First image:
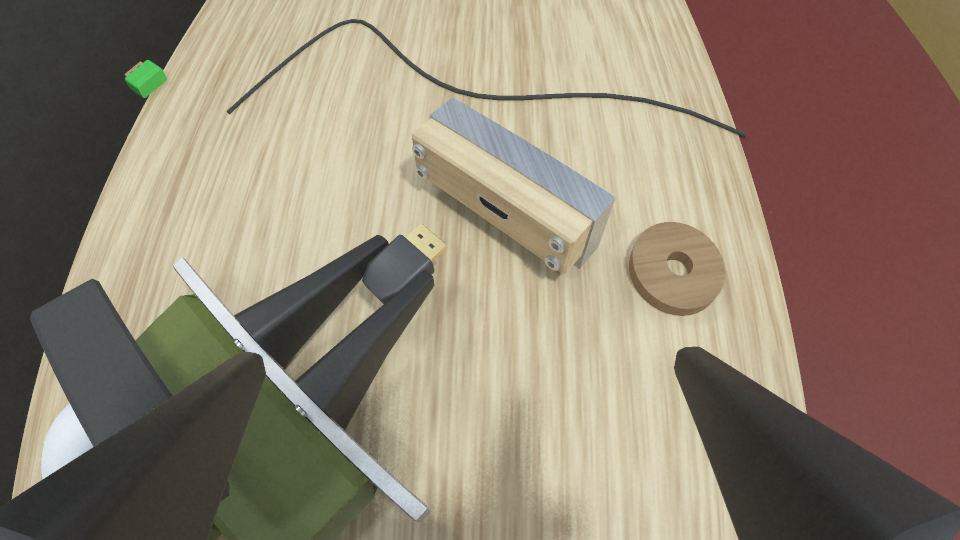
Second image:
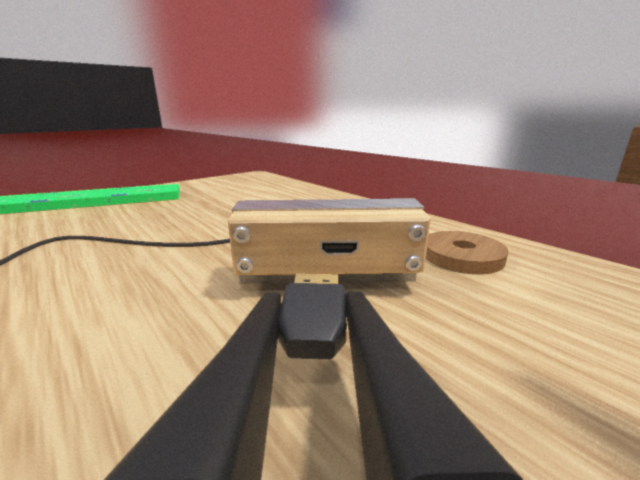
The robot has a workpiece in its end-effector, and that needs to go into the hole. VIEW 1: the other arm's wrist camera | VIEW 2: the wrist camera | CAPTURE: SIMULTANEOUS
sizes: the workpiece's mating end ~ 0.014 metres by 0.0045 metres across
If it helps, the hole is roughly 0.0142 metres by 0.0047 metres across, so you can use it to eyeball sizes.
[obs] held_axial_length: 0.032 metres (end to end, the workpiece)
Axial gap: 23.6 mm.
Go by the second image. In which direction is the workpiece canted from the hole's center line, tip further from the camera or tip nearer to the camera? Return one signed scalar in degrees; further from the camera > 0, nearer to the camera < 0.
-5

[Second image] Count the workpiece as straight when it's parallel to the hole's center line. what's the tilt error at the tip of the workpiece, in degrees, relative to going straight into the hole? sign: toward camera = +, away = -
+5°

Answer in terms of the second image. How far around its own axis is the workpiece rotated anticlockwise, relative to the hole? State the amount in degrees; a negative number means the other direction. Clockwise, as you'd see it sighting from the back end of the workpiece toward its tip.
0

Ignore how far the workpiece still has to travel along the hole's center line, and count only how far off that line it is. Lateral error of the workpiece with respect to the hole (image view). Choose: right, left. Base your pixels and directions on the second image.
Left

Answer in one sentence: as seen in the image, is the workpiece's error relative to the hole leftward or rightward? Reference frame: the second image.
Its error is leftward.

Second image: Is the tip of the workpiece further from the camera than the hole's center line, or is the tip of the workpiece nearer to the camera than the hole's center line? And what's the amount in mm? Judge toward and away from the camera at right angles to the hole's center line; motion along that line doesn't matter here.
Further, 0.4 mm

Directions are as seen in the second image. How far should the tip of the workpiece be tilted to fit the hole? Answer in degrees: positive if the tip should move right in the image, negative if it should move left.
-4°

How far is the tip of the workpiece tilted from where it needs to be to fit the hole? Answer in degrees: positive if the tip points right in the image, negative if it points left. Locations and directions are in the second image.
+4°

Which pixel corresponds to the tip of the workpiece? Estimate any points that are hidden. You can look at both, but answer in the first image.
(434, 236)

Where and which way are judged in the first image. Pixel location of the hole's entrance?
(493, 208)

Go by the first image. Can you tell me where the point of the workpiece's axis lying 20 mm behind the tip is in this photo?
(396, 271)

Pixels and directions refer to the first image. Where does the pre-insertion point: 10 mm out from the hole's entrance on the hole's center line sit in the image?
(476, 225)

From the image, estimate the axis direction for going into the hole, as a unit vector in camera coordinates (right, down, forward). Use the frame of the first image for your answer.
[0.65, -0.67, 0.37]

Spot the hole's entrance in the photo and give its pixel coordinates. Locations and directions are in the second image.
(339, 247)

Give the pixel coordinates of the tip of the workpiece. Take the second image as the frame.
(317, 279)

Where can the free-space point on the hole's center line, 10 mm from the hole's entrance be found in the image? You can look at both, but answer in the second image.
(341, 258)

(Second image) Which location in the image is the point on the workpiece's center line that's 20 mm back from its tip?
(313, 318)

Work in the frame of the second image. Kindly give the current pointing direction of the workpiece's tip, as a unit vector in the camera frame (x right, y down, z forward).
[0.05, -0.46, 0.89]

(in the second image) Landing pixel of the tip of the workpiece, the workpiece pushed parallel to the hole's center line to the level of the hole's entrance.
(316, 250)

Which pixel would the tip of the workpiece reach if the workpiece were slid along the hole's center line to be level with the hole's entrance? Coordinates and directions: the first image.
(475, 198)

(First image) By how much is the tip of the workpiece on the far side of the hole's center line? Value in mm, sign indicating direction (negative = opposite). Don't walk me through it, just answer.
5.0

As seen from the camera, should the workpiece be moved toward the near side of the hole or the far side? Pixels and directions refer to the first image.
near
